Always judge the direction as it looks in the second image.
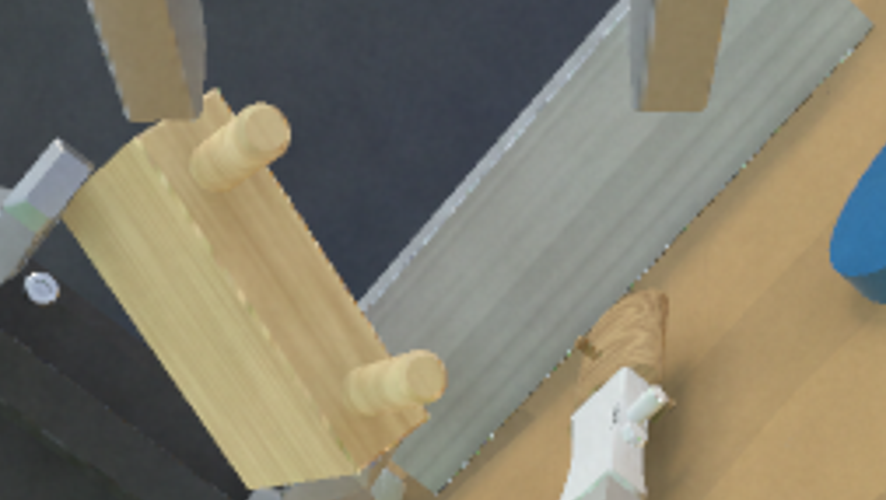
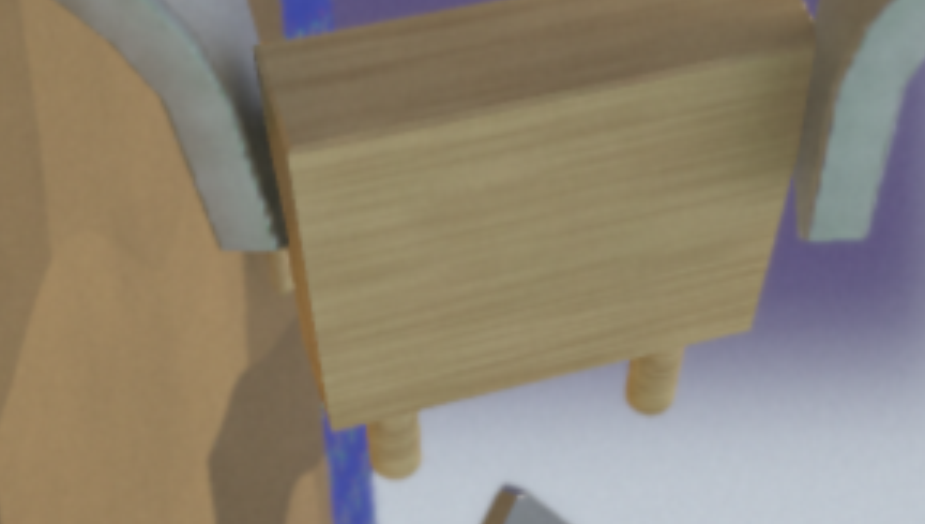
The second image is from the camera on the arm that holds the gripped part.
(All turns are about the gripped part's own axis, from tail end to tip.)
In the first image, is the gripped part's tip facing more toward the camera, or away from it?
Toward

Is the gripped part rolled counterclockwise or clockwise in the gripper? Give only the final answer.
Counterclockwise

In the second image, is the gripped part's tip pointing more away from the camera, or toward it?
Away
